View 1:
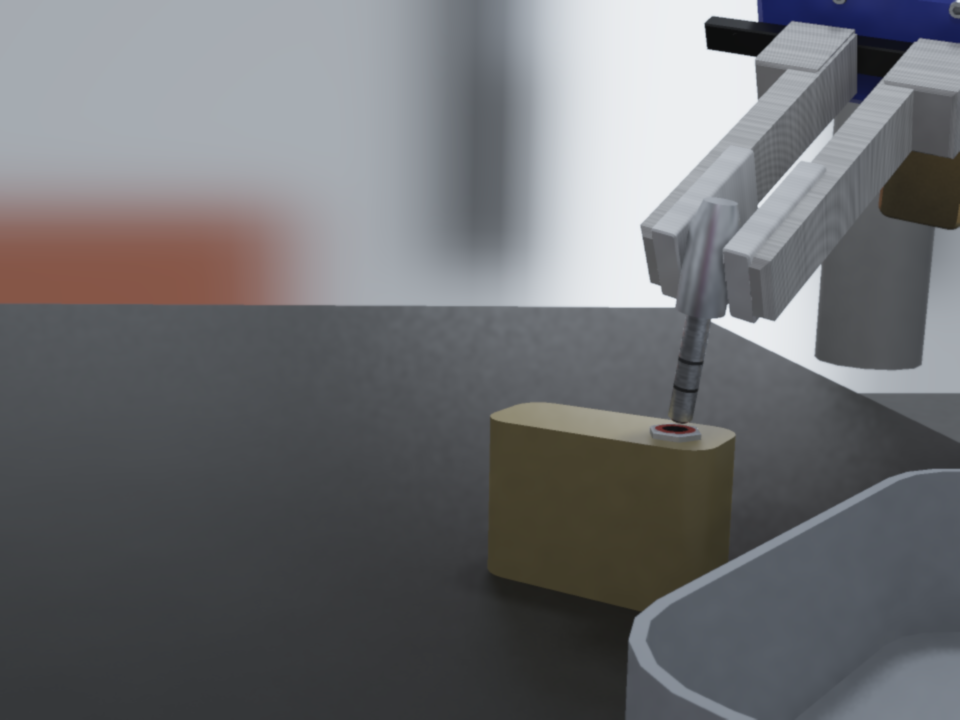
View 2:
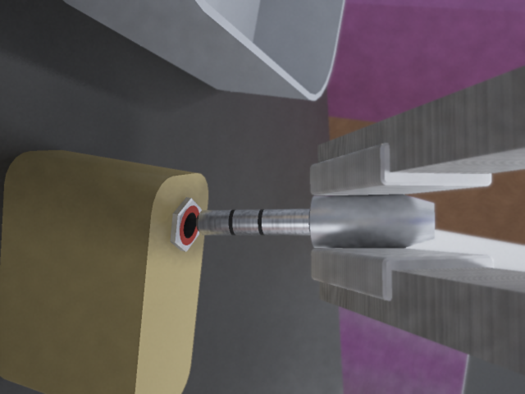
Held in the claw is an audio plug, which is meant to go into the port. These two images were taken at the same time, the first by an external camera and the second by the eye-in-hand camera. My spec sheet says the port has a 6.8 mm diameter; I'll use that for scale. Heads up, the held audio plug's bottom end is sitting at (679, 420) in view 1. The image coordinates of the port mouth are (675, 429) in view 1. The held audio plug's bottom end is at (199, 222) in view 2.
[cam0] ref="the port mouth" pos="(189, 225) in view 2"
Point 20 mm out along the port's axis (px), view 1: (678, 353)
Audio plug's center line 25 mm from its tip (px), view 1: (696, 329)
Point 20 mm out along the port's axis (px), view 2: (261, 240)
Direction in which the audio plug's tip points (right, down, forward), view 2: [-0.96, 0.02, 0.27]
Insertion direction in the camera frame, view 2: [-0.92, -0.17, 0.35]
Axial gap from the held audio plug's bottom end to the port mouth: 2.5 mm
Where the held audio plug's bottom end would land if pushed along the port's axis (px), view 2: (190, 220)
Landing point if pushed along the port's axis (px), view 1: (679, 429)
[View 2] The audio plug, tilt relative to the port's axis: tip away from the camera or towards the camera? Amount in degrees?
3.6 deg towards
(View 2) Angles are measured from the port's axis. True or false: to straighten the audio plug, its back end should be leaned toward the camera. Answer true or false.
true
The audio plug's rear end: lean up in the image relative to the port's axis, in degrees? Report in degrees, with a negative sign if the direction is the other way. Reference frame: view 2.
11.2
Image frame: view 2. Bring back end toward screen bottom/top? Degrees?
Toward screen bottom, 11.2°
